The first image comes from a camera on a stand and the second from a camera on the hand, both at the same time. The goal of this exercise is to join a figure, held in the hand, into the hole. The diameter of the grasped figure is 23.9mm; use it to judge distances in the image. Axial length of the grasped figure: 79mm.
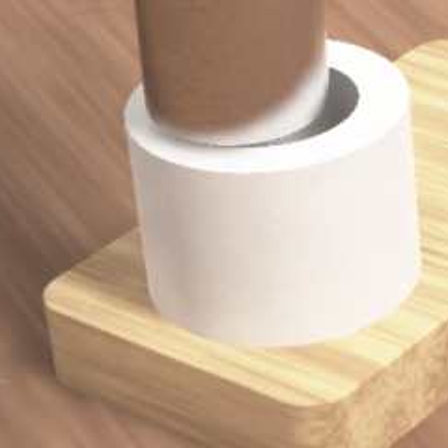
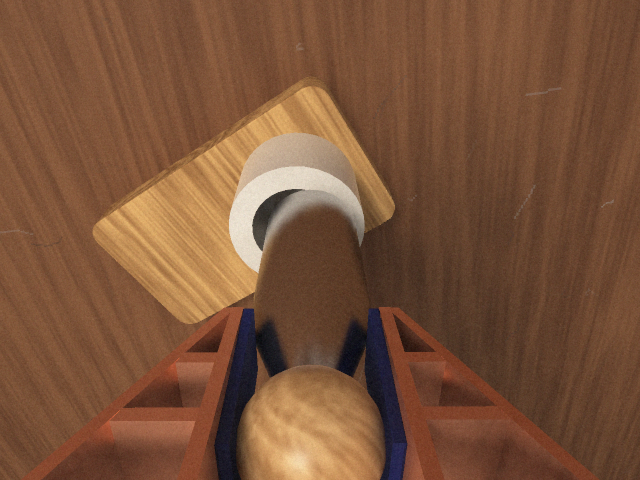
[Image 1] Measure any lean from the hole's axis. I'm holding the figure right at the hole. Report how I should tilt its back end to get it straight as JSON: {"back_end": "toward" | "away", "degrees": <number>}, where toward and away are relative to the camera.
{"back_end": "away", "degrees": 4}
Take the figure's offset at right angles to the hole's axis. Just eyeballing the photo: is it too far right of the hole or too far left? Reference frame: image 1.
It's too far left.
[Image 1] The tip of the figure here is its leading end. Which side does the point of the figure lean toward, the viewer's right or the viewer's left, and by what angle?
The viewer's left, 2°
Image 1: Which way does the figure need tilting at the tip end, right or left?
Right
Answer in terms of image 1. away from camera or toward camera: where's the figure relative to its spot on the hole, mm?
toward camera, 1.6 mm
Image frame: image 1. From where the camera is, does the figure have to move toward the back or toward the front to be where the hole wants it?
back
